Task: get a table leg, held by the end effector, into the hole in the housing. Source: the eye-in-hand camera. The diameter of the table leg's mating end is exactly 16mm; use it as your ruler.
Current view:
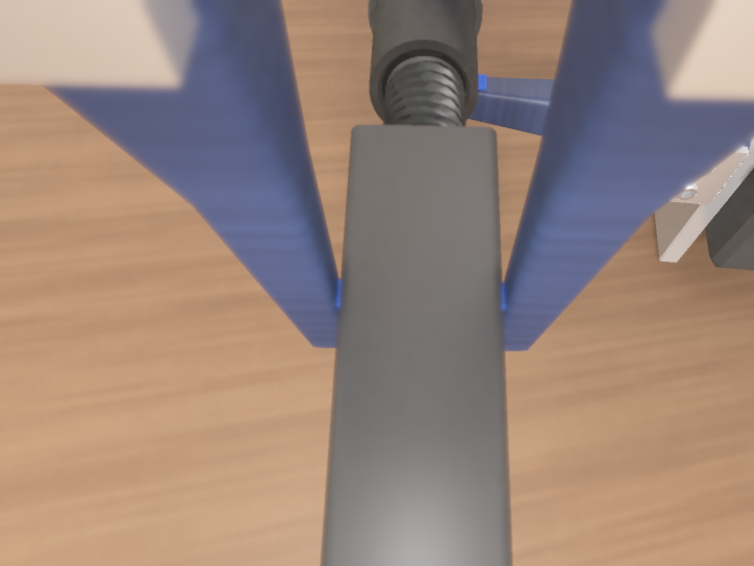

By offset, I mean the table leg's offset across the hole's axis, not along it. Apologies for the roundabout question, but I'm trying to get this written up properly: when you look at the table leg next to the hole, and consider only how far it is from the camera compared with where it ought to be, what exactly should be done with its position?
Move it farther from the camera
